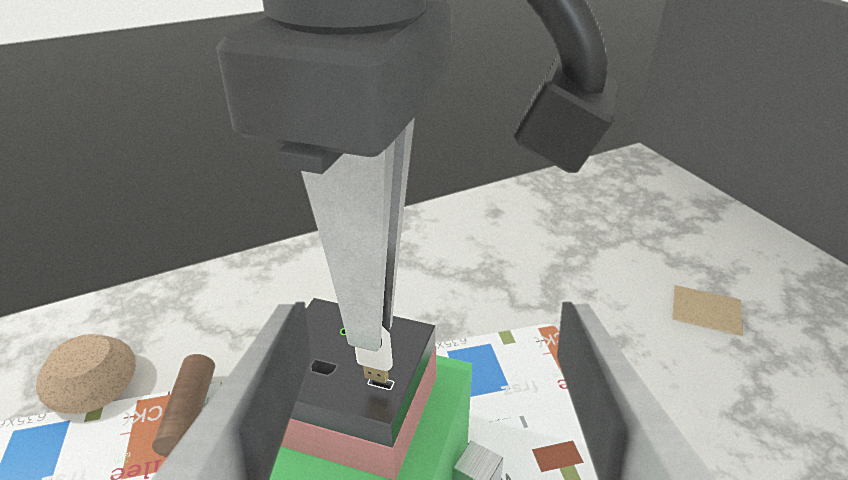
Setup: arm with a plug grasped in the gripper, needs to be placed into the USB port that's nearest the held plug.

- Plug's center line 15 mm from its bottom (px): (374, 359)
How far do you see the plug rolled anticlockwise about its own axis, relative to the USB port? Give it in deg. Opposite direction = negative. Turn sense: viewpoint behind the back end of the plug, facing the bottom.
0
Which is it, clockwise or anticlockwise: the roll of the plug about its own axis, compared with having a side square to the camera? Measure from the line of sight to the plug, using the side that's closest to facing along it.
Clockwise
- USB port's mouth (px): (380, 382)
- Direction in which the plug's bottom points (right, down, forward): [0.02, 0.78, 0.63]
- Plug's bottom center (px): (376, 377)
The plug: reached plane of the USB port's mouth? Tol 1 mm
No
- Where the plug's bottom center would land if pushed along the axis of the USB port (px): (377, 389)
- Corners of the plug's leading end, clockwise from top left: (367, 371), (388, 376), (385, 383), (364, 378)
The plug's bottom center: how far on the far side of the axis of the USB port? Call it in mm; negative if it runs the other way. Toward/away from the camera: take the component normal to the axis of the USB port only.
-3.9
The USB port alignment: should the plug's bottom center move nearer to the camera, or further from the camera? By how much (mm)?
3.9 mm further
